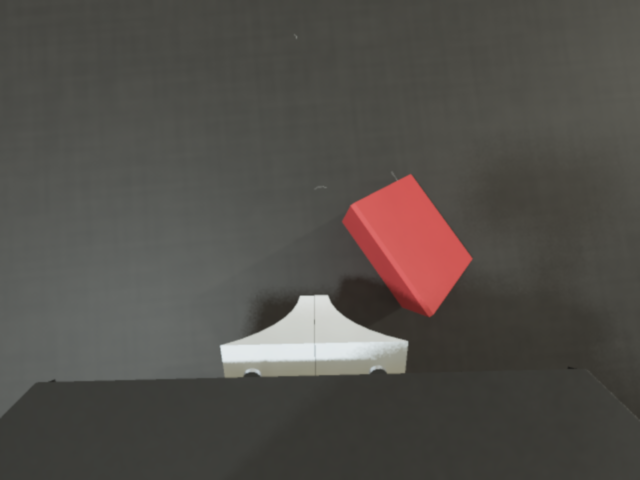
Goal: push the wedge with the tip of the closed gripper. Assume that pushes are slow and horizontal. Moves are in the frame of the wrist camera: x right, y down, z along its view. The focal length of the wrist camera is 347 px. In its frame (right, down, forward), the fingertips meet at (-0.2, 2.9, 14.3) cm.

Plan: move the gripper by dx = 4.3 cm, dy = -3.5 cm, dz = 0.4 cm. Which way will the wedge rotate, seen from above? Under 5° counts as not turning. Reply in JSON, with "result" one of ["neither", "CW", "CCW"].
{"result": "CW"}
